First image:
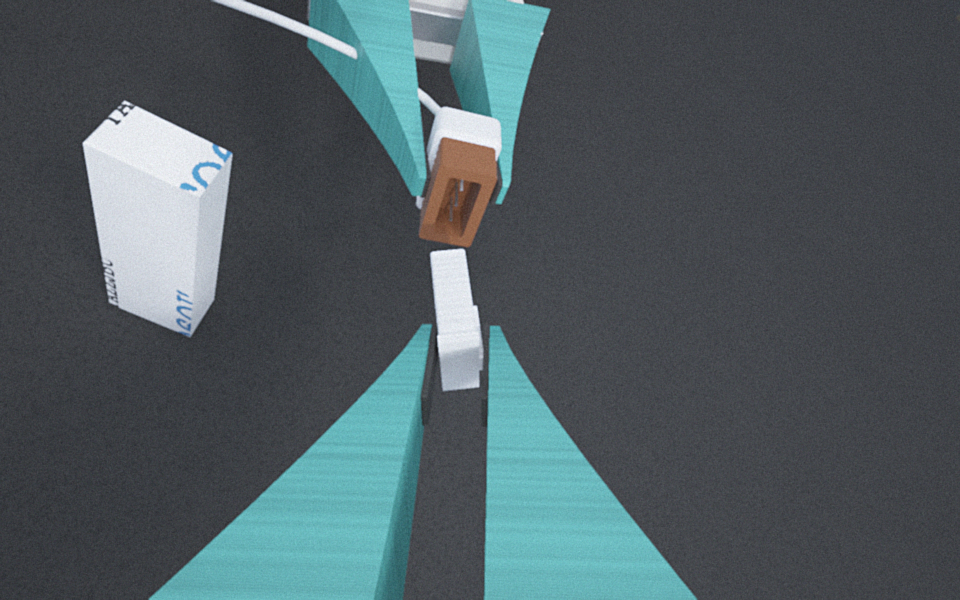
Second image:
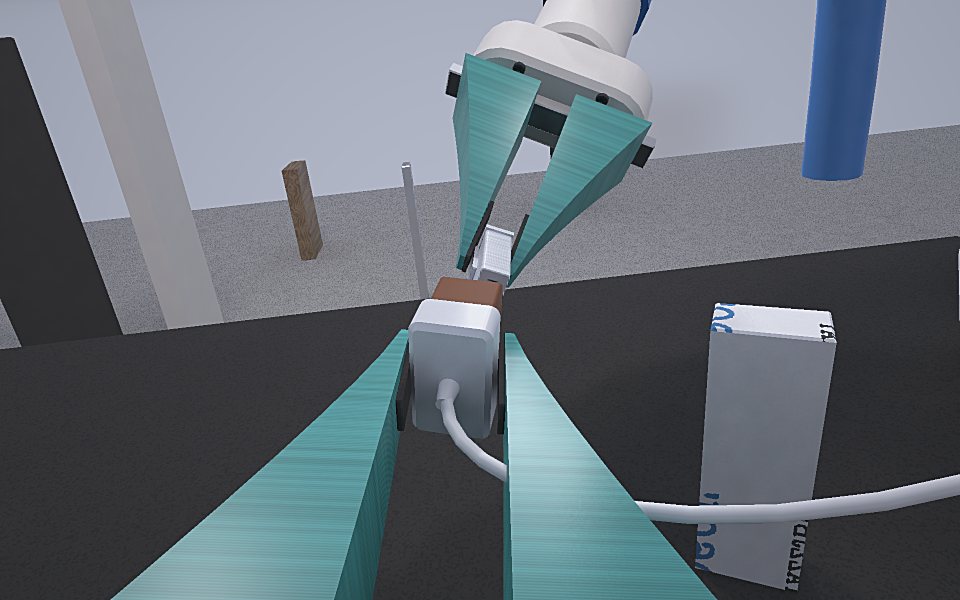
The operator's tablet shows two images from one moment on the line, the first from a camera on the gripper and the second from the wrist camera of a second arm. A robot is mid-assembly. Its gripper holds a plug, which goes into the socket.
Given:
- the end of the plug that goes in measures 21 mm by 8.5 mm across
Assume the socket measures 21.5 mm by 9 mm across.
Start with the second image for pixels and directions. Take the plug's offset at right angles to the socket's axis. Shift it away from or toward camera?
Toward
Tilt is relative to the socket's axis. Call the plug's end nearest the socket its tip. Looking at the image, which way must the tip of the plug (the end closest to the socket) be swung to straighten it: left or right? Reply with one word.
left
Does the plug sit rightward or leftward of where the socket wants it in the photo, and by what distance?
Rightward, 1.6 mm
